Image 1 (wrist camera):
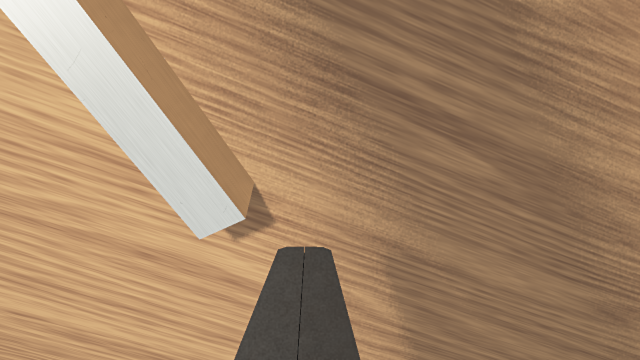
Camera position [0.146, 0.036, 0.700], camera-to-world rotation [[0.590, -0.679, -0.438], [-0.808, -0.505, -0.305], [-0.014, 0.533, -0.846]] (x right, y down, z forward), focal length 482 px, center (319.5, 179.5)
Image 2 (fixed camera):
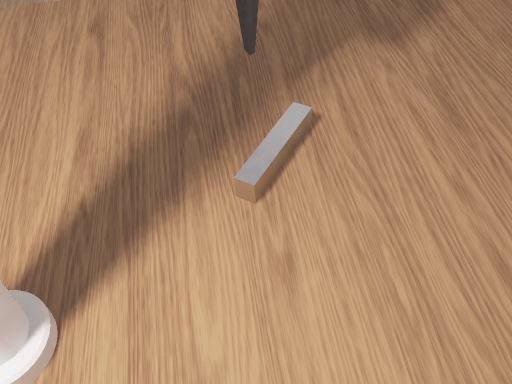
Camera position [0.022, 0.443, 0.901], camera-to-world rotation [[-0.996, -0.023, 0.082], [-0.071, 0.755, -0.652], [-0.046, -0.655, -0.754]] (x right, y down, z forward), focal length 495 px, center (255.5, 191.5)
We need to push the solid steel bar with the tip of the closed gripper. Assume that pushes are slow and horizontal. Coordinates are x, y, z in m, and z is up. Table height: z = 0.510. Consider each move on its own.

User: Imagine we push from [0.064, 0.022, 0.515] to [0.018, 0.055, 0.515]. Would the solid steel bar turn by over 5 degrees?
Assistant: Yes

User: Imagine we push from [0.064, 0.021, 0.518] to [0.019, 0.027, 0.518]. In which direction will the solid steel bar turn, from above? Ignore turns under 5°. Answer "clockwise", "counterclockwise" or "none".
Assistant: clockwise

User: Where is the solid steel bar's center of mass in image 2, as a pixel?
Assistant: [275, 150]

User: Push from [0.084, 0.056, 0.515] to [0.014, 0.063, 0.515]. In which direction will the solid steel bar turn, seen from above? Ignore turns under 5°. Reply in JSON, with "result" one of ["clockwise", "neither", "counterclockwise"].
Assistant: {"result": "counterclockwise"}

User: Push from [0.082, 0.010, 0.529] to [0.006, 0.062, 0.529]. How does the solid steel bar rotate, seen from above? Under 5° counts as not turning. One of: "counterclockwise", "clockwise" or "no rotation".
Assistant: clockwise

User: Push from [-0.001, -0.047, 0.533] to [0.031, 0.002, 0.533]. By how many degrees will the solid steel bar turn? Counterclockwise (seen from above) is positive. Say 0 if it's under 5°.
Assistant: 0

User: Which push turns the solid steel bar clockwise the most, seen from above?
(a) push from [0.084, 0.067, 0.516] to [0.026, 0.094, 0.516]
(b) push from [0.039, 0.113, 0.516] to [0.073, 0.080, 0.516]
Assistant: (b)

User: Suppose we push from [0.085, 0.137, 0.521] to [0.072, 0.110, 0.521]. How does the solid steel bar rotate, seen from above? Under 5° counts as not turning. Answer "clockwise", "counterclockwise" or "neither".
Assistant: neither
